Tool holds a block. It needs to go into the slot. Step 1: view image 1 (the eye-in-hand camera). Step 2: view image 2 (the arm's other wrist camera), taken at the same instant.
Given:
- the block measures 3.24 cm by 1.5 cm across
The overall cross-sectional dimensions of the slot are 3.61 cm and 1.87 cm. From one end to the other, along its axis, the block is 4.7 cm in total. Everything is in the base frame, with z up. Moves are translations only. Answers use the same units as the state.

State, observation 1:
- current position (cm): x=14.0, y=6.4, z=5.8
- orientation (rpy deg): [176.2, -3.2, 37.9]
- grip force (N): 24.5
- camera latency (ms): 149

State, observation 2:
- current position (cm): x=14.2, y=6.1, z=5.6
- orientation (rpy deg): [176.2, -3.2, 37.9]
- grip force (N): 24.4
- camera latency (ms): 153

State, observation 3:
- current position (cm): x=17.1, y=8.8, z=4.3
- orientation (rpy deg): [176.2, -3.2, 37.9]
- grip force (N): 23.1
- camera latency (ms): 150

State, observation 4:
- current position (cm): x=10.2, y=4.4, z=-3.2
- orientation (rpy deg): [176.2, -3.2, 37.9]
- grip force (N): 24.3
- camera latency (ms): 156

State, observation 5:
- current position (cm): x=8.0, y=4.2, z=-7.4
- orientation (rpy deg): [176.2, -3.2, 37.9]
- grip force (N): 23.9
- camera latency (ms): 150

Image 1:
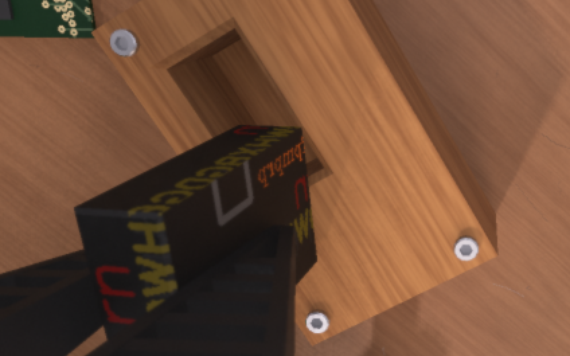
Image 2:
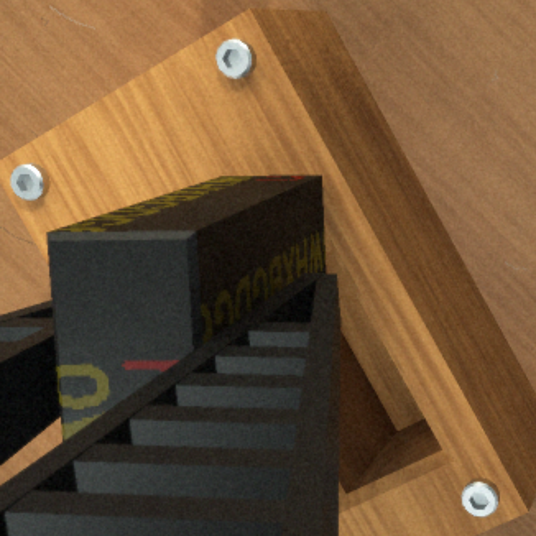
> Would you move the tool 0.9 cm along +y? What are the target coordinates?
x=8.0, y=5.1, z=-7.4
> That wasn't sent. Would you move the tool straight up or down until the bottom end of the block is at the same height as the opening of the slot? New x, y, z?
x=8.0, y=4.2, z=-7.6
